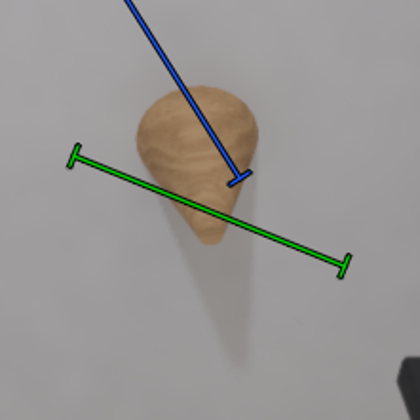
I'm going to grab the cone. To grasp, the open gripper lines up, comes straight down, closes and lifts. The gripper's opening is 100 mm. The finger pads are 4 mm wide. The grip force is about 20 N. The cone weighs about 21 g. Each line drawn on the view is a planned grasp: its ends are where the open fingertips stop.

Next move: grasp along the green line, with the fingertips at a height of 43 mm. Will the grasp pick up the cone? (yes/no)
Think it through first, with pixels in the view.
Open fingertips: (73, 156) and (344, 266)
Way in: clear.
The fingers overlap it by 12 mm from their tips.
Width at the pads: 14 mm
Once gripped, the pads press on it about 20° from head-on.
Weight: about 21 g
Center of mass: (200, 164), 1 mm horizontally from the middle of where it's gripped
The pads can hold that.
Answer: yes
